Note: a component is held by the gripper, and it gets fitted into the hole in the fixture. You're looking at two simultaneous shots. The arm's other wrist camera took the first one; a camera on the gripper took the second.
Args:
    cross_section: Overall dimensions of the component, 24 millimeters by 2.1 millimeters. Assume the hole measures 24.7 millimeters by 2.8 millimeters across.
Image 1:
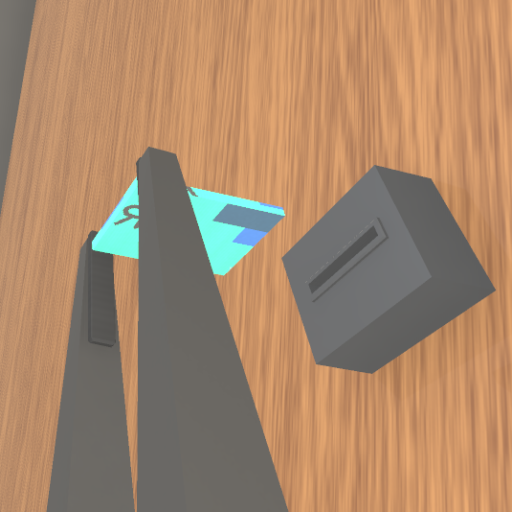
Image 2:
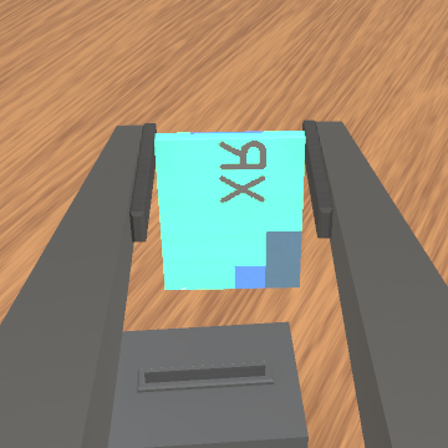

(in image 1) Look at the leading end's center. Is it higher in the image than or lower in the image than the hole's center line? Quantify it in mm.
0 mm
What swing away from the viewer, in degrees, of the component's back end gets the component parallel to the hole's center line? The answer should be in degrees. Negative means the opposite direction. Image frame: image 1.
0
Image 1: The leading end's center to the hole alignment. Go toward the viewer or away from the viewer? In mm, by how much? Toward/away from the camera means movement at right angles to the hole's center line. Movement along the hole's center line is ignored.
7 mm away
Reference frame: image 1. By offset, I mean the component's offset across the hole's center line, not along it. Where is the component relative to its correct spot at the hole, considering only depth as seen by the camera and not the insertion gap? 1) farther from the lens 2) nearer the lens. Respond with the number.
2
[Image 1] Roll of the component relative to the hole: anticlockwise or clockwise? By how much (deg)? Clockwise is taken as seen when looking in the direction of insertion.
3° clockwise
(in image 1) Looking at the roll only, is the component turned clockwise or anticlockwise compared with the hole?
Clockwise
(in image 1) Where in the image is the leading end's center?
x=252, y=243
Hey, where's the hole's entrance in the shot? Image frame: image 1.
x=341, y=261
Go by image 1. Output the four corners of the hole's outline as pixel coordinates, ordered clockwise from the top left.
x=308, y=284, x=373, y=225, x=378, y=235, x=311, y=294
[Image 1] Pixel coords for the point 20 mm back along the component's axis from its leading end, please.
x=166, y=225
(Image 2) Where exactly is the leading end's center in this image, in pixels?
x=232, y=285
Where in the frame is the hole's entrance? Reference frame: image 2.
x=205, y=374
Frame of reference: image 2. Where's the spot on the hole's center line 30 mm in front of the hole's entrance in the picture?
x=200, y=259
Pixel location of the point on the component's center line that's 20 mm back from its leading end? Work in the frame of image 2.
x=230, y=195
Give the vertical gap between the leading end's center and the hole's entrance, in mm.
28
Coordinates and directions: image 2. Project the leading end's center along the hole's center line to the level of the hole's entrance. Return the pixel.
x=234, y=392
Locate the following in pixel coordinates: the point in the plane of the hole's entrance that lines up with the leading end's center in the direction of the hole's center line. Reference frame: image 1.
x=364, y=266
